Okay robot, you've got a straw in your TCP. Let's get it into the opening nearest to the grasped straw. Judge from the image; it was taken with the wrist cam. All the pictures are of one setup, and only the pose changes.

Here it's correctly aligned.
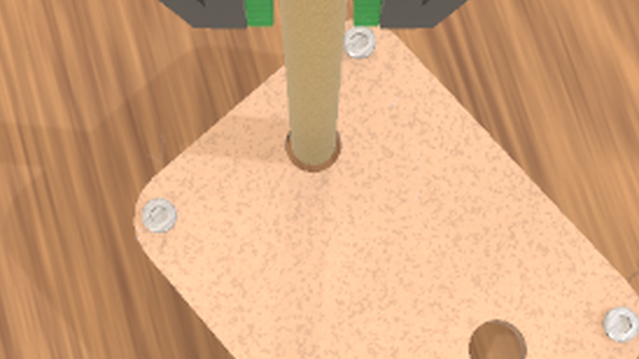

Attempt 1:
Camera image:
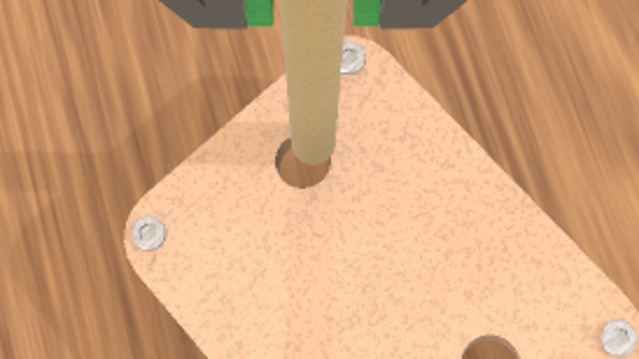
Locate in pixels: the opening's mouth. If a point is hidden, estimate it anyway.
[303, 160]

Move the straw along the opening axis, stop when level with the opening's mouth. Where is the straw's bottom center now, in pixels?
[313, 144]

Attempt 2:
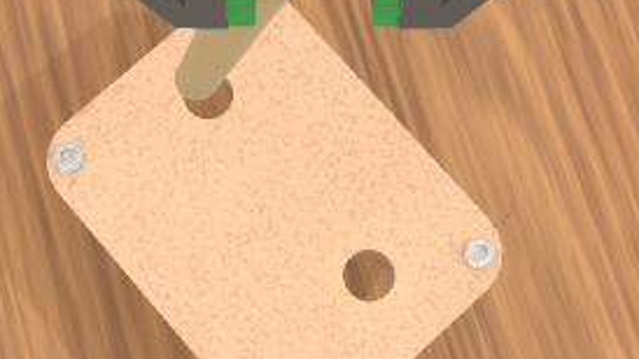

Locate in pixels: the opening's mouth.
[208, 94]

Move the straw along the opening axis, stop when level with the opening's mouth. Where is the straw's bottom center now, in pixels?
[208, 113]

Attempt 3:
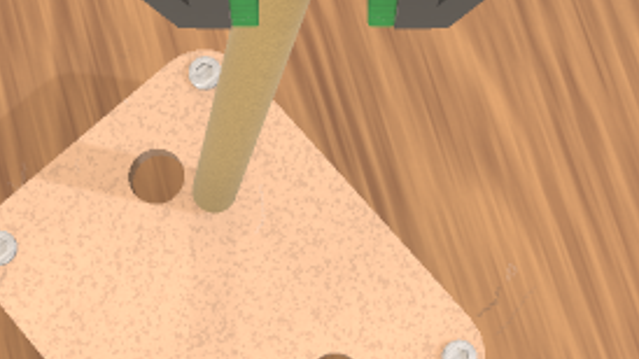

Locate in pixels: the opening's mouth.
[156, 176]

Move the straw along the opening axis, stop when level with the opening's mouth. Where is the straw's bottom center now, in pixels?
[215, 193]

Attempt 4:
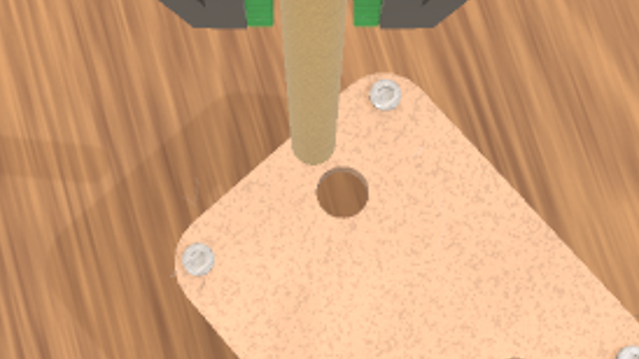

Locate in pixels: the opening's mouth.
[342, 192]

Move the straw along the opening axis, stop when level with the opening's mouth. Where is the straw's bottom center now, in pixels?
[313, 162]

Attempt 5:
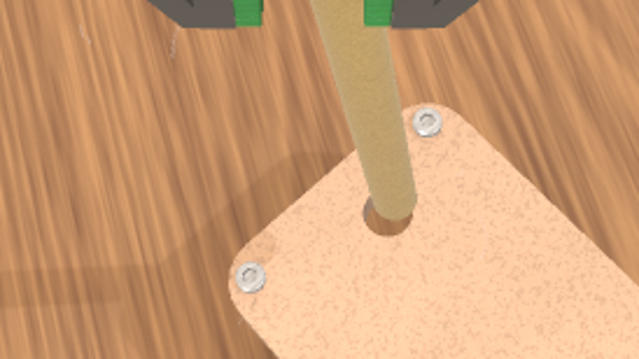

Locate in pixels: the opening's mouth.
[387, 212]

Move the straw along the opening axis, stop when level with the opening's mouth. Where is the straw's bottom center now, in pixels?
[407, 255]

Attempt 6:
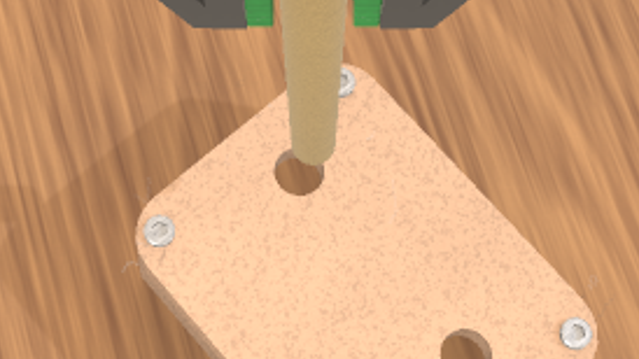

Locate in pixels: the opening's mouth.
[299, 171]

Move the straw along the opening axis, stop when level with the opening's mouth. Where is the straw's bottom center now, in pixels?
[300, 191]

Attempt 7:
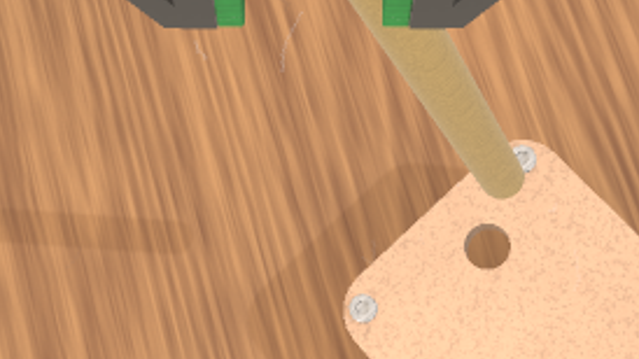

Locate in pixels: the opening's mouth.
[487, 246]

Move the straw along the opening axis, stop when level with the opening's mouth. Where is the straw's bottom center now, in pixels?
[527, 241]
